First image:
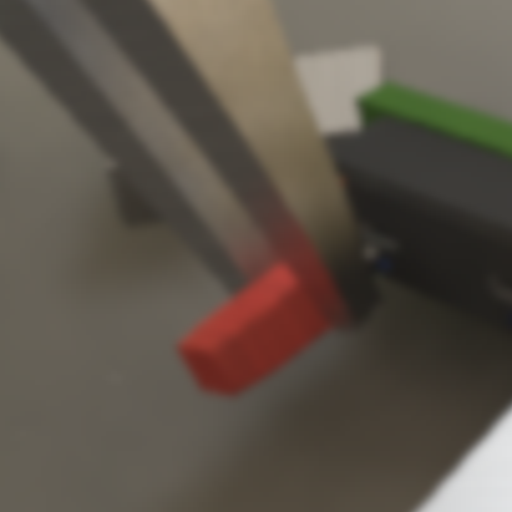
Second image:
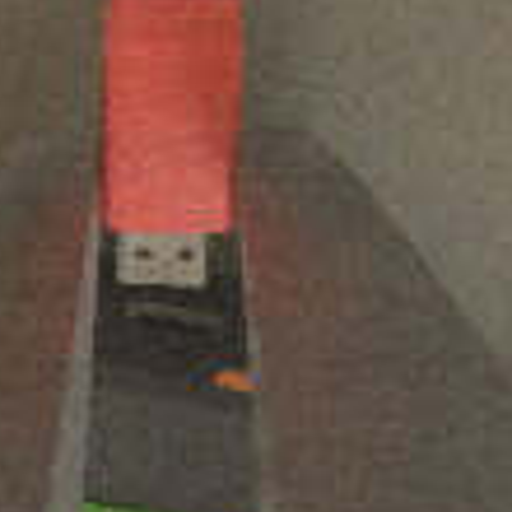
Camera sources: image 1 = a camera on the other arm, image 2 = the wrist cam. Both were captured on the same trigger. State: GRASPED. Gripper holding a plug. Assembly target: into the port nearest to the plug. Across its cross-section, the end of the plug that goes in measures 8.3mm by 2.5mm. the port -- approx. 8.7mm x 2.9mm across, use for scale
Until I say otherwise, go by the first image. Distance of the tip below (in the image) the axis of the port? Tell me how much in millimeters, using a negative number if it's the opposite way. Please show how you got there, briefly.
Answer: Tip at x=364, y=252, port at x=378, y=236
Gap along the axis ≈ 3.6 mm
Pushed straight in, it lands at x=383, y=241
Its miss has a component of 6.3 px down in the image
Scale that way ≈ 7.11 px/mm
Offset = 6.3 / 7.11 = 0.9 mm
Answer: +0.9

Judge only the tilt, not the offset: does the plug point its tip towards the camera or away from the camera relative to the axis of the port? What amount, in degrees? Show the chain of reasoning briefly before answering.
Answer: Tip at x=364, y=252
20 mm back along its center line: x=253, y=334
If it were straight, that would be at x=248, y=319
The difference has a component of 4.9 px away from the camera
At about 3.37 px/mm, that's 4.9 / 3.37 = 1.5 mm
Its rear end leans asin(1.5 / 20) = 4° that way, so its tip points towards the camera
Answer: Towards, 4°

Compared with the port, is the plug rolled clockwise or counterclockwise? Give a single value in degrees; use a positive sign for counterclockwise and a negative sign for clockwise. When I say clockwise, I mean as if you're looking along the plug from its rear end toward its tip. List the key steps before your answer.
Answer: Across its tip, its midline runs from x=360, y=245 to x=368, y=260
Matched to the port, that would run from x=361, y=245 to x=366, y=259
So it's rolled about 17° counterclockwise
Answer: +17

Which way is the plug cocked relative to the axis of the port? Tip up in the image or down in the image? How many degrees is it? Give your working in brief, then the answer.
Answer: Tip at x=364, y=252
20 mm back along its center line: x=253, y=334
If it were straight, that would be at x=248, y=319
The difference has a component of 16.3 px down in the image
At about 7.56 px/mm, that's 16.3 / 7.56 = 2.2 mm
Its rear end leans asin(2.2 / 20) = 6° that way, so its tip points up in the image
Answer: Up, 6°

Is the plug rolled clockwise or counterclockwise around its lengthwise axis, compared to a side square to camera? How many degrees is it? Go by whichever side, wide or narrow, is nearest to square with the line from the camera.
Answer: Hard to tell from this view: somewhere between 32° clockwise and 7° counterclockwise. I'd look again from closer, or from another side.

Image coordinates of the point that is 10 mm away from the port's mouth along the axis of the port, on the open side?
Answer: x=323, y=268

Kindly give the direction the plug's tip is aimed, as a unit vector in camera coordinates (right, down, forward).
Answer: [0.63, -0.53, 0.57]

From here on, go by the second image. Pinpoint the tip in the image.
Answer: x=163, y=279

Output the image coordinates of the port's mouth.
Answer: x=172, y=316

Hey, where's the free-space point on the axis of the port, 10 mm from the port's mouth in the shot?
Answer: x=172, y=225

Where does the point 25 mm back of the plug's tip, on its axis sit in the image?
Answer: x=173, y=15

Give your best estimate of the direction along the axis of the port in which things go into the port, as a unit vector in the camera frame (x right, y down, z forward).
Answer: [0.06, 0.87, 0.49]

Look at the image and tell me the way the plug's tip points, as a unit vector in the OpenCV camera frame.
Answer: [0.01, 0.92, 0.39]

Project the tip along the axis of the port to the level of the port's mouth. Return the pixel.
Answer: x=163, y=311
